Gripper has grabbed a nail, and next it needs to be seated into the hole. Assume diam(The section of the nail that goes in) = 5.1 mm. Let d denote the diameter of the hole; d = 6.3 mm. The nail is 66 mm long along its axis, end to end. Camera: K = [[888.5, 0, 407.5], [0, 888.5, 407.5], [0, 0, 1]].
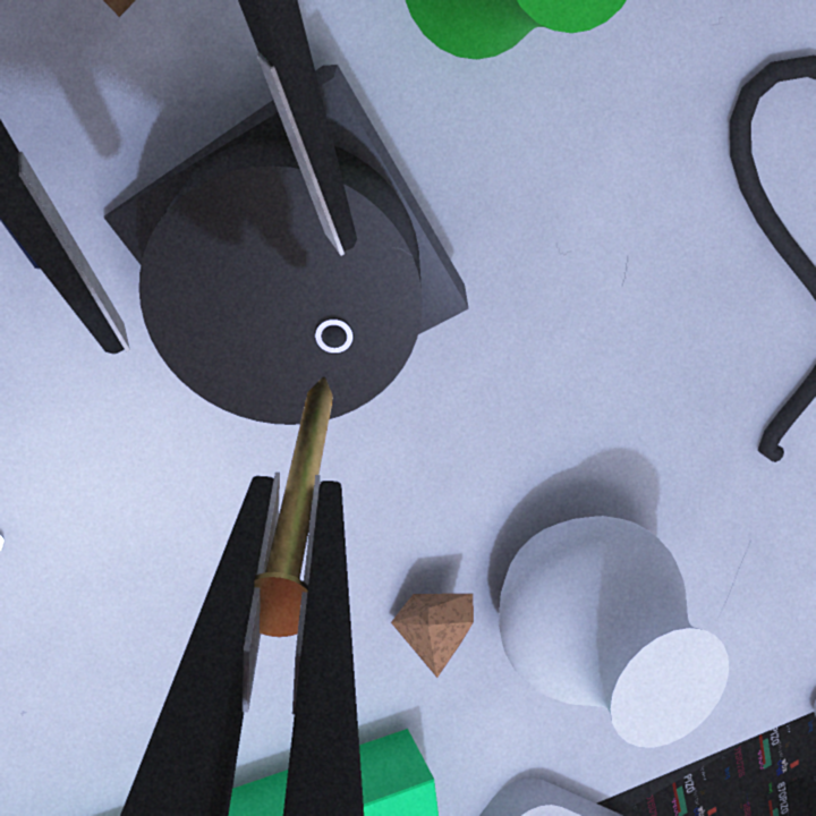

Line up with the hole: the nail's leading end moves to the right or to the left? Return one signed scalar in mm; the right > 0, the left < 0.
1.0

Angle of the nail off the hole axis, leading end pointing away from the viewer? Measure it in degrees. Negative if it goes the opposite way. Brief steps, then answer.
If it were straight, the nail would be seen about 30° from end-on
It's seen about 30° from end-on
Its back end leans 30 - 30 = 0°
So: 0

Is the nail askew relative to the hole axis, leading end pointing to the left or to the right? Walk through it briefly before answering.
Leading end at (323, 378)
50 mm back along its center line: (291, 535)
If it were straight, that would be at (302, 537)
The difference has a component of 11.2 px to the left
At about 6.5 px/mm, that's 11.2 / 6.5 = 1.7 mm
Its back end leans asin(1.7 / 50) = 2° that way, so its leading end points to the right
So: right

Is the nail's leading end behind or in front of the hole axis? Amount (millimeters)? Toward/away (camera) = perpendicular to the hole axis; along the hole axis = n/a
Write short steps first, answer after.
Leading end at (323, 378), hole at (334, 336)
Gap along the axis ≈ 32.4 mm
Pushed straight in, it lands at (333, 310)
Its miss has a component of 26.0 px toward the viewer
Scale that way ≈ 3.82 px/mm
Offset = 26.0 / 3.82 = 6.8 mm
So: 6.8 mm in front
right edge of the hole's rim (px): (347, 338)
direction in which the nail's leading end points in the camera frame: [0.02, -0.51, 0.86]
